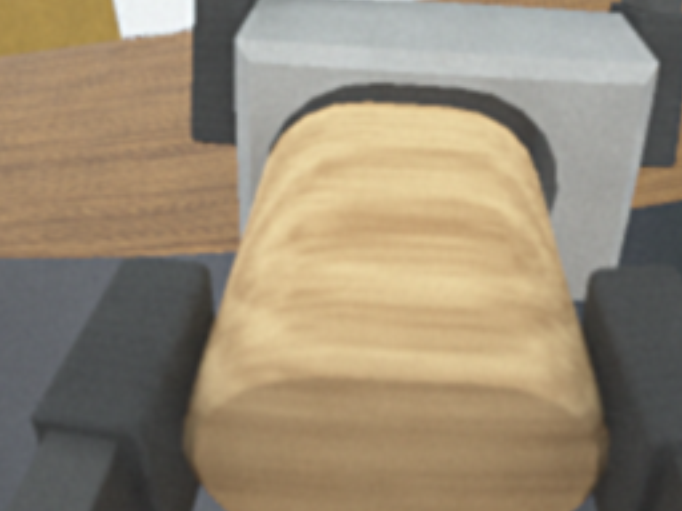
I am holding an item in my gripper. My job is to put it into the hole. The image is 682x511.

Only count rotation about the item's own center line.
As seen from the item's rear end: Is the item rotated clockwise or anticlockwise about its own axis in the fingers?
clockwise

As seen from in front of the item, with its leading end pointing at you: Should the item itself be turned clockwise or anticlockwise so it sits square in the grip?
clockwise
